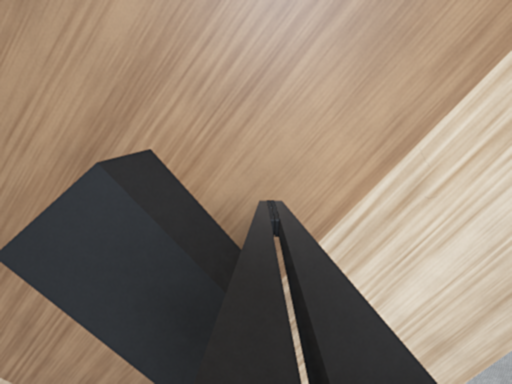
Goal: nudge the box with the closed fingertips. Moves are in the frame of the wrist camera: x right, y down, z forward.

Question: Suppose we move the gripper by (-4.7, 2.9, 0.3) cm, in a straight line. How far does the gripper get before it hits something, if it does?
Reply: About 2.4 cm
